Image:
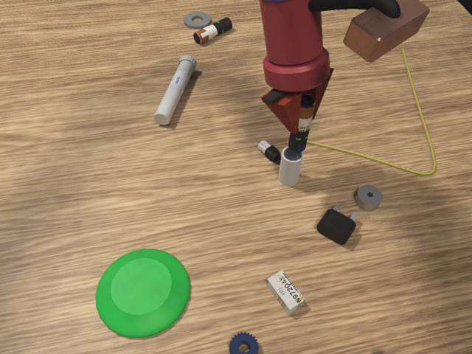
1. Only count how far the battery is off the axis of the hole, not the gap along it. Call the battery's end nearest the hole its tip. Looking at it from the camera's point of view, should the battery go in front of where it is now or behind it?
front
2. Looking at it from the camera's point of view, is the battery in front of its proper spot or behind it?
behind
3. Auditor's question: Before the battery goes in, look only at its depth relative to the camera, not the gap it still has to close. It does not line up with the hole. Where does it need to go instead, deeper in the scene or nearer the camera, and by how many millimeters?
Nearer the camera, 6.2 mm
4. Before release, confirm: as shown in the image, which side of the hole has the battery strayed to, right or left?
Right
